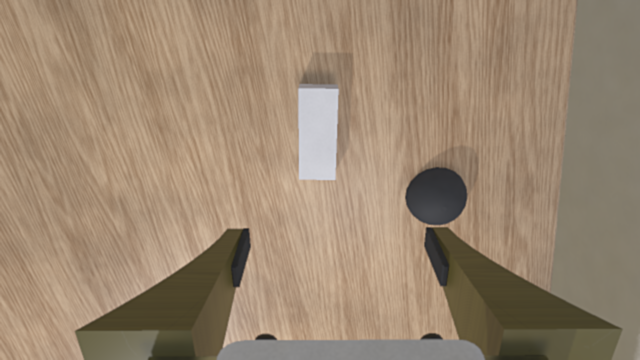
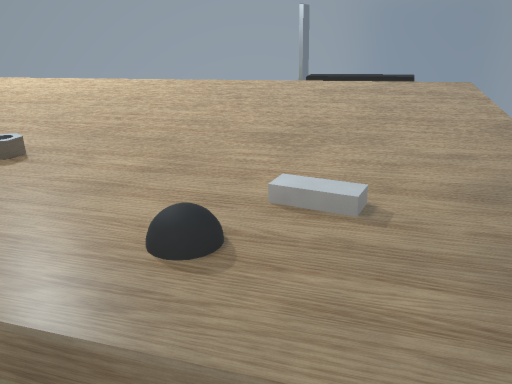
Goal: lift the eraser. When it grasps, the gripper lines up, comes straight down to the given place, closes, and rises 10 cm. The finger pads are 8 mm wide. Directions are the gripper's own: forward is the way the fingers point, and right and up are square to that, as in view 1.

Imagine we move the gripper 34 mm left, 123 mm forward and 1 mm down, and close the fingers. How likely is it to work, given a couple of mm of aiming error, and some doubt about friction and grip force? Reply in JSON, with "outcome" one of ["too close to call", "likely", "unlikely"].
{"outcome": "unlikely"}

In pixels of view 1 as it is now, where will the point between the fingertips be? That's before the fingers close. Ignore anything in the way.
[278, 136]

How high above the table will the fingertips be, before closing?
2 mm

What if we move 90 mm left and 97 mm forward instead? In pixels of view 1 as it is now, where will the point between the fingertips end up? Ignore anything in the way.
[176, 149]
